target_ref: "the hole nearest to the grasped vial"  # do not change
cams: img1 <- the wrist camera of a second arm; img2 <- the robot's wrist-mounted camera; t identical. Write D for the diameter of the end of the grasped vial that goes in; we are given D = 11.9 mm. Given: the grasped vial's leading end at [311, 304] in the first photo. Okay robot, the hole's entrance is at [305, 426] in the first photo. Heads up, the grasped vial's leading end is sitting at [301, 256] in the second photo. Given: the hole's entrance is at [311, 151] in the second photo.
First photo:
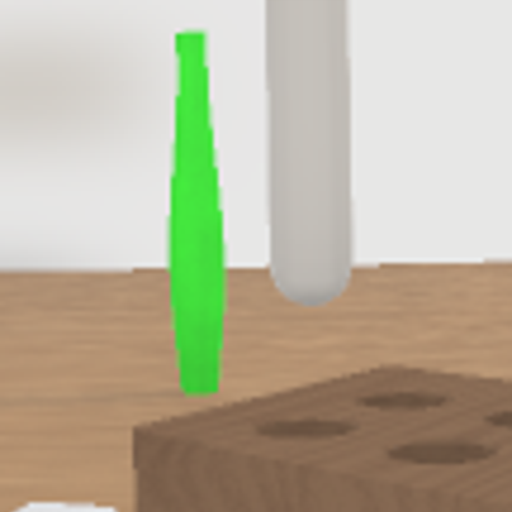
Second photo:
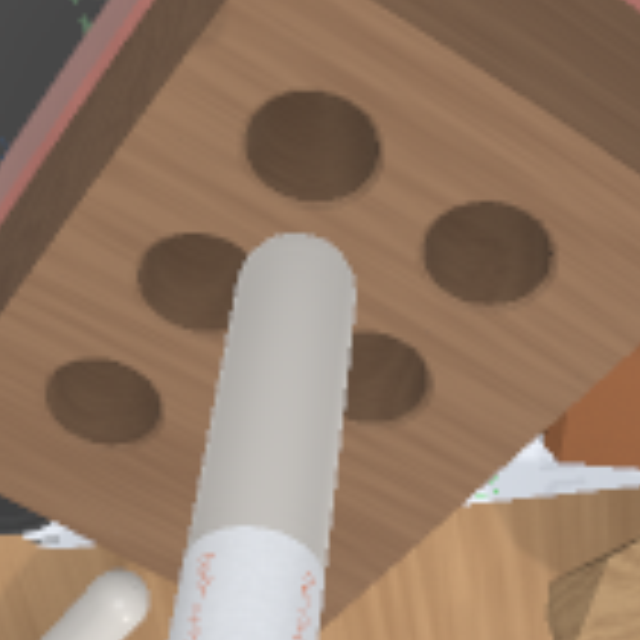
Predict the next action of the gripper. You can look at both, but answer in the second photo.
Shift the grasped vial 1 mm toward the camera. Then slide it straight in.
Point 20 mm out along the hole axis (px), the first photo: [303, 288]
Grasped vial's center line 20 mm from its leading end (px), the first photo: [309, 164]
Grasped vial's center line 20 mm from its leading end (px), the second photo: [282, 386]
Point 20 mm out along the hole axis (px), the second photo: [294, 261]
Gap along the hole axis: 18 mm
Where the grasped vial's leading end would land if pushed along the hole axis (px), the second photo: [315, 160]
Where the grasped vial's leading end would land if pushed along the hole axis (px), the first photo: [313, 425]
